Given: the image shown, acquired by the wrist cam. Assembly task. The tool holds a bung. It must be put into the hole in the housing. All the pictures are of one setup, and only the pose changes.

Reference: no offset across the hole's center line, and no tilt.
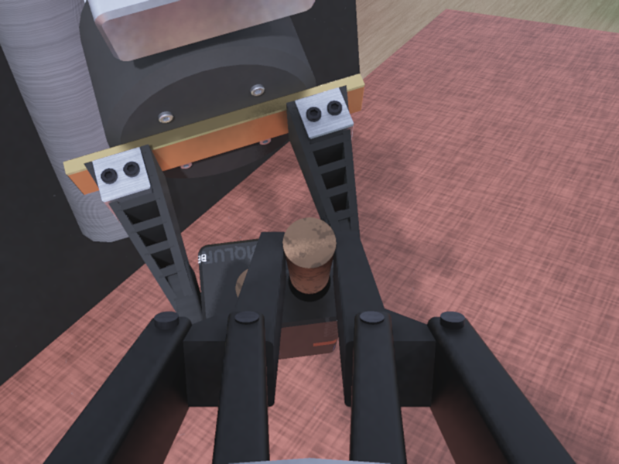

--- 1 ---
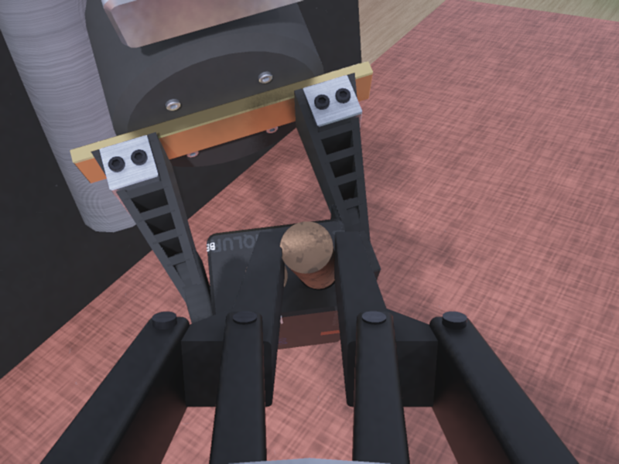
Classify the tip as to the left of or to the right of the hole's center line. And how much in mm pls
0.2 mm left
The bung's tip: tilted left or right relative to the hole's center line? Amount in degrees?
6° right
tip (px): [318, 269]
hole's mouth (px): [318, 269]
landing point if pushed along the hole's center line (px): [318, 274]
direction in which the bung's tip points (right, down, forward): [0.11, 0.23, 0.97]

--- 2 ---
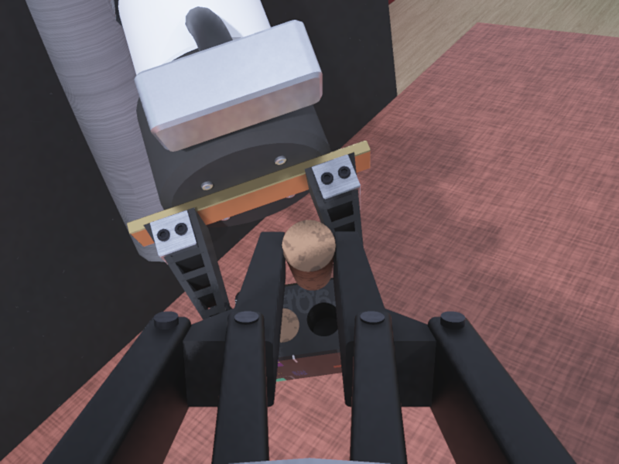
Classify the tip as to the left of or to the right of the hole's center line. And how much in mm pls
0.1 mm right
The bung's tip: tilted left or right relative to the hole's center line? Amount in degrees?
3° left
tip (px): [312, 271]
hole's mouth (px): [323, 319]
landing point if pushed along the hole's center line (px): [324, 308]
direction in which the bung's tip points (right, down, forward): [0.03, 0.26, 0.97]

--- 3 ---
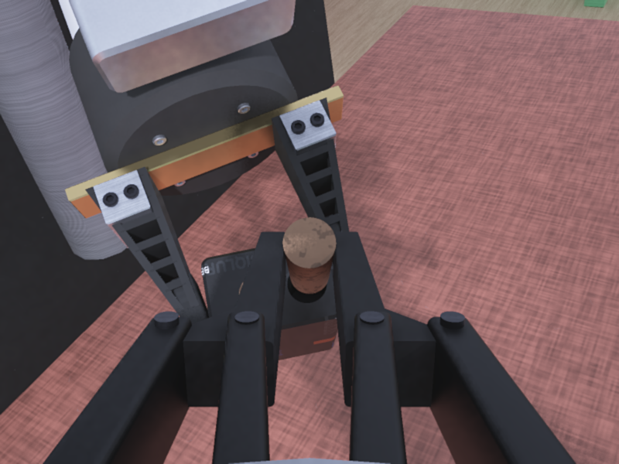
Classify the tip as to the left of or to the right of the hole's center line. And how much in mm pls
0.9 mm right
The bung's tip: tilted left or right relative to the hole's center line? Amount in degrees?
0°
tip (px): [309, 274]
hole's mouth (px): [307, 283]
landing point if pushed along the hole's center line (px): [309, 291]
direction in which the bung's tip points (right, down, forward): [0.00, 0.31, 0.95]

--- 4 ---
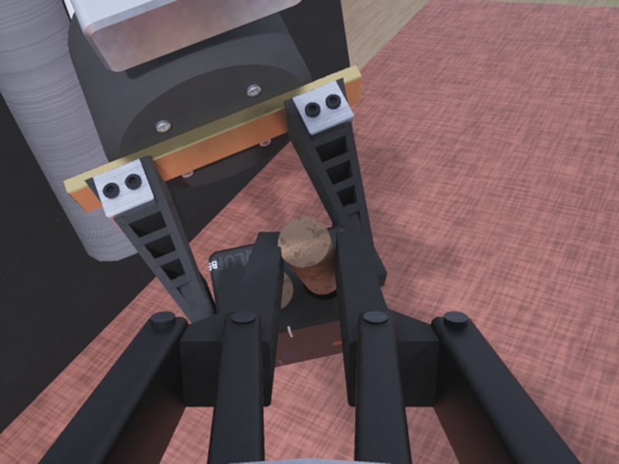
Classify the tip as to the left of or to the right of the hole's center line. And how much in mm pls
0.4 mm left
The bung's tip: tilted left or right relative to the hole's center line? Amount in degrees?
7° right
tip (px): [322, 275]
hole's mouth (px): [324, 278]
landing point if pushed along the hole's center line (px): [322, 278]
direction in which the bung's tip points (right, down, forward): [0.16, 0.32, 0.93]

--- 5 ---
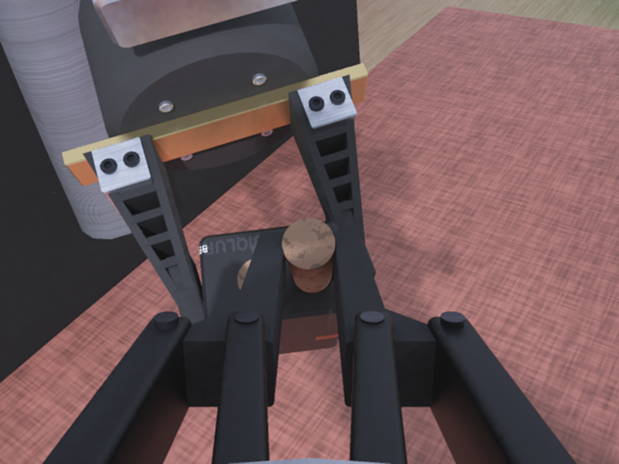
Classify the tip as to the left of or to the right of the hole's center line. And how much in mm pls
0.1 mm left
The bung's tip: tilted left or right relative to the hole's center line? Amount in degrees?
2° right
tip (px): [312, 273]
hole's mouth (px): [312, 272]
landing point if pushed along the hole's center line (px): [312, 276]
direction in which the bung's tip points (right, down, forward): [0.03, 0.30, 0.95]

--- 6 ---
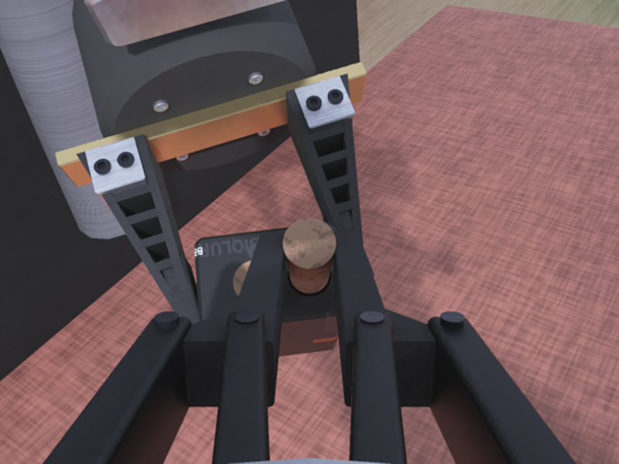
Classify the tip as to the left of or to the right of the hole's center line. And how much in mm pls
0.0 mm
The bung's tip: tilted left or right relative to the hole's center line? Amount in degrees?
0°
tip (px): [309, 274]
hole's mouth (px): [309, 274]
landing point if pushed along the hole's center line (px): [309, 275]
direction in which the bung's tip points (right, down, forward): [0.00, 0.30, 0.95]

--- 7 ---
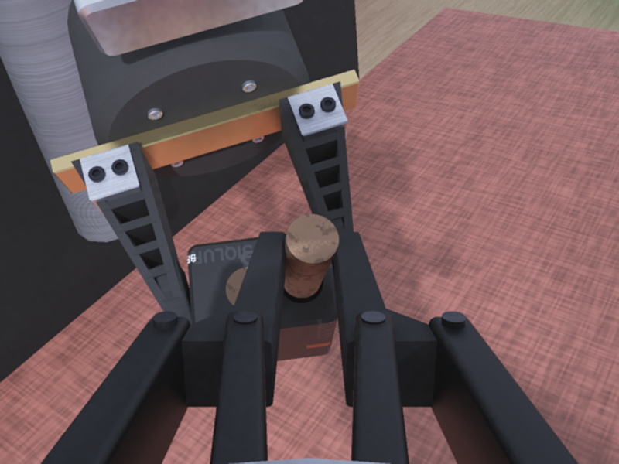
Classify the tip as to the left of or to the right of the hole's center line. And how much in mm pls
0.0 mm
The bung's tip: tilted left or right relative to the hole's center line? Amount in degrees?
6° left
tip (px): [301, 279]
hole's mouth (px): [301, 281]
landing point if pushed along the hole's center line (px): [301, 281]
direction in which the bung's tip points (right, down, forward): [-0.10, 0.38, 0.92]
